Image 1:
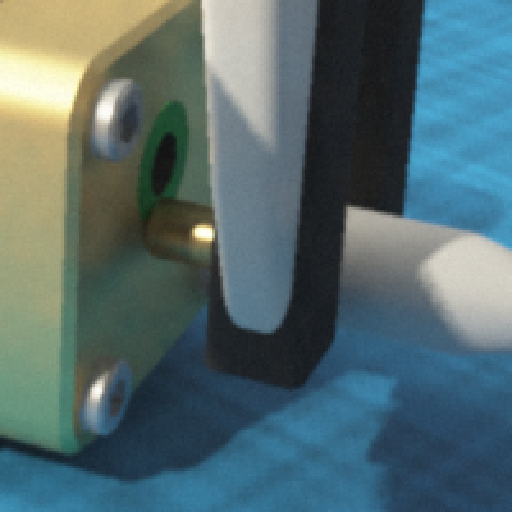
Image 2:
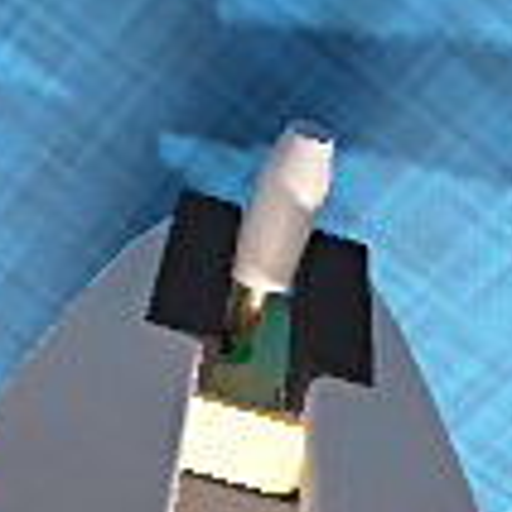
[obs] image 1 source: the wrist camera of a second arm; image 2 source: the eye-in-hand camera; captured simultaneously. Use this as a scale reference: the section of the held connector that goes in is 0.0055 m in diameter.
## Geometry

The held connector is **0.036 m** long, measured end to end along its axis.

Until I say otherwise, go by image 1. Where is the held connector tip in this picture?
[150, 224]

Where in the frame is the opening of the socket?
[163, 164]

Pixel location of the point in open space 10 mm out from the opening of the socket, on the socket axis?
[268, 186]

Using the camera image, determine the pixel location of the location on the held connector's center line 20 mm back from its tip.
[364, 272]

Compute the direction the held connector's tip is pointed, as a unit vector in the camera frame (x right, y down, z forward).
[-0.94, -0.17, 0.30]

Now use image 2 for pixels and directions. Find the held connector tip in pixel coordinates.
[236, 330]

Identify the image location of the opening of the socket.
[216, 342]

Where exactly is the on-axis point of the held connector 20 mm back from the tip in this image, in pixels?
[276, 224]

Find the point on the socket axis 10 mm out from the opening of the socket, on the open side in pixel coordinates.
[236, 289]

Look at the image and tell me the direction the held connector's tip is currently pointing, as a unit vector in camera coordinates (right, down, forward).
[-0.33, 0.87, 0.37]

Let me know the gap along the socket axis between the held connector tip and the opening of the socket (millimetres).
0.2

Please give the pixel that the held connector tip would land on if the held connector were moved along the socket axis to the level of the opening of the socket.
[236, 331]

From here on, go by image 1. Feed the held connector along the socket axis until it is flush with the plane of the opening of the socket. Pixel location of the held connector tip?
[149, 224]

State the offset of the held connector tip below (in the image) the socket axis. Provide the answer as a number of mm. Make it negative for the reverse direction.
5.5
